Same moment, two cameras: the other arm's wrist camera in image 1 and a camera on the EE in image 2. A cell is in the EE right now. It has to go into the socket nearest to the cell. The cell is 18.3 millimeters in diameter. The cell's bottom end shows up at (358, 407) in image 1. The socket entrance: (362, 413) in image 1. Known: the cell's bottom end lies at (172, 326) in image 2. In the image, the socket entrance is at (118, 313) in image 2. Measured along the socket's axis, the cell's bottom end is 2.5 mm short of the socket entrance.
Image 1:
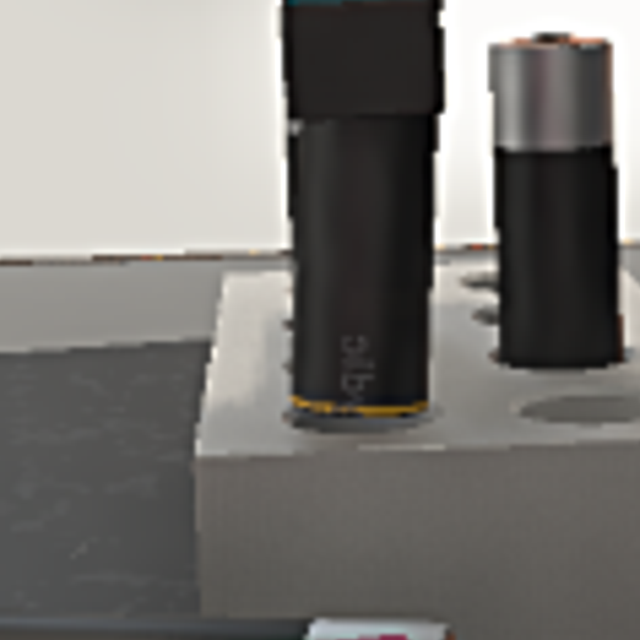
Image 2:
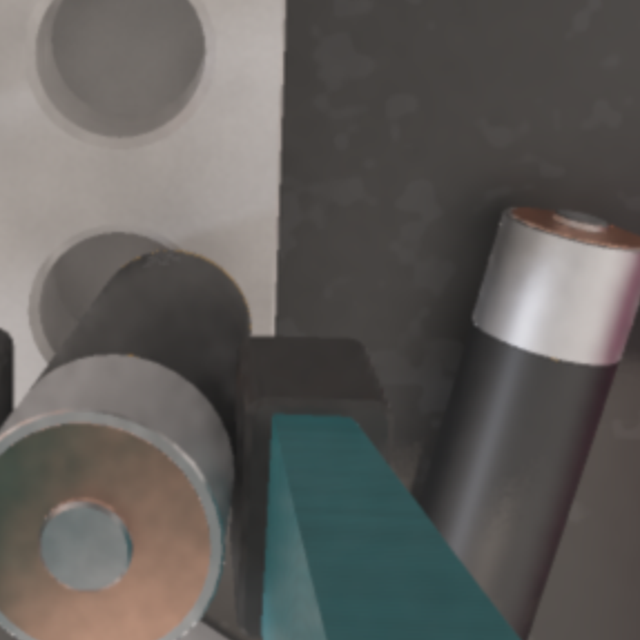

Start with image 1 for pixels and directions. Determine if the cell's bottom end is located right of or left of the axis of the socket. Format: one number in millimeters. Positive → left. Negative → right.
0.5
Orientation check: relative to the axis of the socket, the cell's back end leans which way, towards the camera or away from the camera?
Away
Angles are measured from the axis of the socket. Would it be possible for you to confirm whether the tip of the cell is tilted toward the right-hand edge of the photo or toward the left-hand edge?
It is tilted toward the left-hand edge.
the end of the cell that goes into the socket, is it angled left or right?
left
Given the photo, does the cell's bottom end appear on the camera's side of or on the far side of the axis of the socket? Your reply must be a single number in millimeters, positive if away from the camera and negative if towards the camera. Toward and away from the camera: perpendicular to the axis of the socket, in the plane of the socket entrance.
-6.4
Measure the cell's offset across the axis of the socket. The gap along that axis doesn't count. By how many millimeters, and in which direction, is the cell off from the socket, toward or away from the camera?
6.4 mm toward the camera
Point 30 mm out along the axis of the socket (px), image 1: (352, 192)
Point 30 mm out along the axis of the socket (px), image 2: (99, 405)
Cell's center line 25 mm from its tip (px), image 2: (149, 382)
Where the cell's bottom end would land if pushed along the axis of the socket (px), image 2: (172, 319)
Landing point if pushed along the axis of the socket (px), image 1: (359, 425)
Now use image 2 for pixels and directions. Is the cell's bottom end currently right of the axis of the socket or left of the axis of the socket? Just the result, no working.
Right
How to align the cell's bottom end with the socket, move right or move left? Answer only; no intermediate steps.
Left
